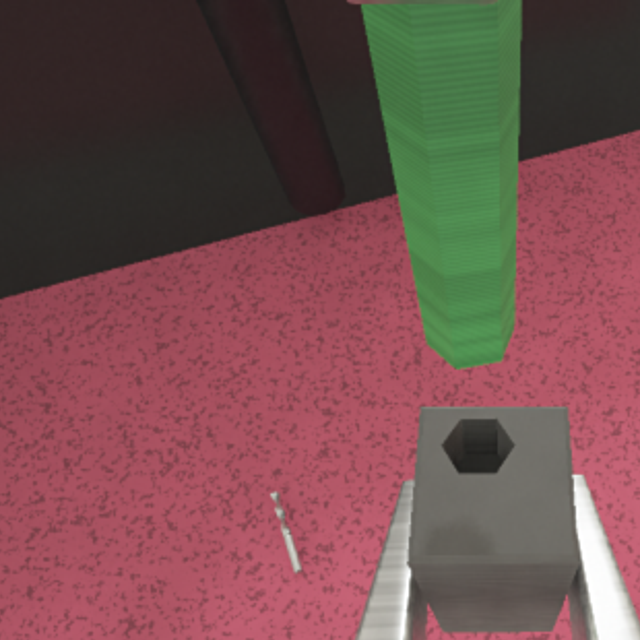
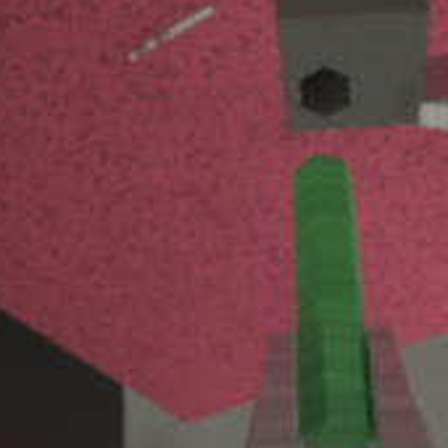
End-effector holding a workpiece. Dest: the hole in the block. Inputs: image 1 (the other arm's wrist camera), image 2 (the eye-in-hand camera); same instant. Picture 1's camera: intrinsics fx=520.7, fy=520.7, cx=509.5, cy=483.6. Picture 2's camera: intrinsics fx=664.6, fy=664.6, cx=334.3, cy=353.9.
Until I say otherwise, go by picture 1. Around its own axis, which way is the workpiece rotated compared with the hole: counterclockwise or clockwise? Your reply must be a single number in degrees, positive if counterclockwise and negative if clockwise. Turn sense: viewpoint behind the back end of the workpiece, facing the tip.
12.8
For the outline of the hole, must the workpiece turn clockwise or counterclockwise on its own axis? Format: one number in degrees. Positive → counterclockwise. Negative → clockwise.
-12.8
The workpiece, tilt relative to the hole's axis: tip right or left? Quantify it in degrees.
0.0°
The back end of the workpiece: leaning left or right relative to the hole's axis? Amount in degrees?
0.0°
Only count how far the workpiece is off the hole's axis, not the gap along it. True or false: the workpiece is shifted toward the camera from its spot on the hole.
False
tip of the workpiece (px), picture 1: [471, 337]
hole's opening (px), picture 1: [478, 445]
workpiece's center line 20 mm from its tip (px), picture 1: [460, 210]
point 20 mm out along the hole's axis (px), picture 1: [472, 378]
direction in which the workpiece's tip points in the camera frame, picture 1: [-0.01, 0.46, 0.89]
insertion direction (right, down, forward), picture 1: [-0.01, 0.46, 0.89]
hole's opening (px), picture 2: [325, 92]
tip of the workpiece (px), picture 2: [322, 175]
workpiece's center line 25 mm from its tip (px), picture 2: [328, 268]
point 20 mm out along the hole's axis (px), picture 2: [329, 152]
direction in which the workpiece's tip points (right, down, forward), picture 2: [-0.05, -0.85, 0.52]
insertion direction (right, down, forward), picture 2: [-0.05, -0.85, 0.52]
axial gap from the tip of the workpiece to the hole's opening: 26.9 mm
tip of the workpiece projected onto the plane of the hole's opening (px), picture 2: [317, 92]
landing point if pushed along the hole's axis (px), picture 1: [479, 436]
